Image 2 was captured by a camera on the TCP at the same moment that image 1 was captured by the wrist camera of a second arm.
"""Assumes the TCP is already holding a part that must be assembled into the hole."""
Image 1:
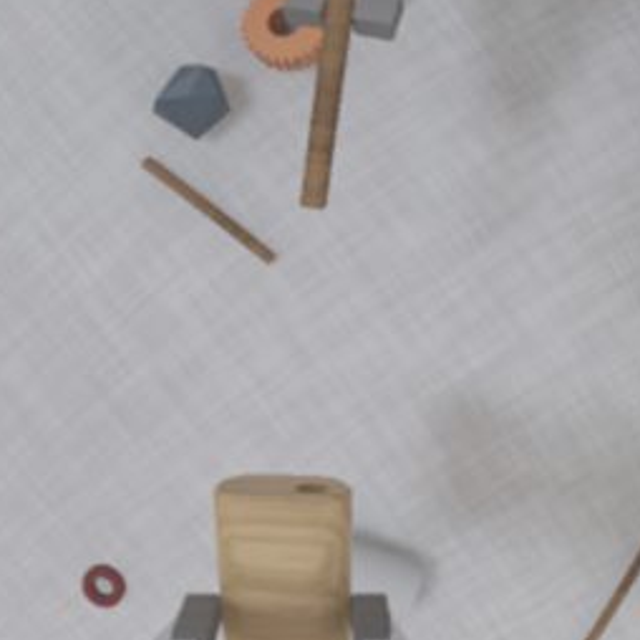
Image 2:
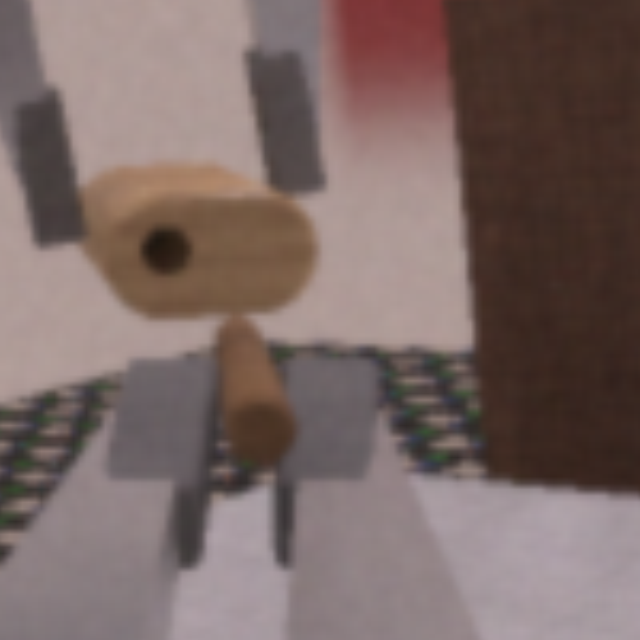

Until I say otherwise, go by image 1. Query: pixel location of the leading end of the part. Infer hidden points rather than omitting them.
x=312, y=208
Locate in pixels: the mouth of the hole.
x=311, y=488
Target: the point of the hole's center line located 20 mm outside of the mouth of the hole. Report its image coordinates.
x=311, y=394
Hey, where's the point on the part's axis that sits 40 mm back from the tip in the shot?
x=338, y=18
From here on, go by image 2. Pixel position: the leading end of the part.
x=237, y=341
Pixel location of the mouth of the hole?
x=166, y=250
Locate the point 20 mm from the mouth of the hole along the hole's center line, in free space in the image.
x=186, y=268
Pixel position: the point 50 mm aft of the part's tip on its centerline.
x=253, y=401
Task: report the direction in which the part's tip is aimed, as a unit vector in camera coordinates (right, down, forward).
[-0.07, -0.16, 0.99]
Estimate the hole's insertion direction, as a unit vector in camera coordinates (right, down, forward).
[-0.21, -0.21, 0.95]
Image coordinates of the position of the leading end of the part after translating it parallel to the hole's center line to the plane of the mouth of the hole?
x=167, y=274
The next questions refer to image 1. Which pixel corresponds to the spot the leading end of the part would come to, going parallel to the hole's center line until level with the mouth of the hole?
x=314, y=483
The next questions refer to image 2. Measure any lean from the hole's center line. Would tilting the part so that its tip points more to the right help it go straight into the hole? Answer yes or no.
no
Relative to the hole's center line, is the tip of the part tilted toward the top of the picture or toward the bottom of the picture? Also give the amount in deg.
Down, 3.7 degrees
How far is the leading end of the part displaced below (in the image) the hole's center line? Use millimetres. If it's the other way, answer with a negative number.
3
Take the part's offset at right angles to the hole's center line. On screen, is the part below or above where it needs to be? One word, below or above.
below
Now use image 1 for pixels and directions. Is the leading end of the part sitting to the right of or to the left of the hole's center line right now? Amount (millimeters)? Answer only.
Right, 1 mm
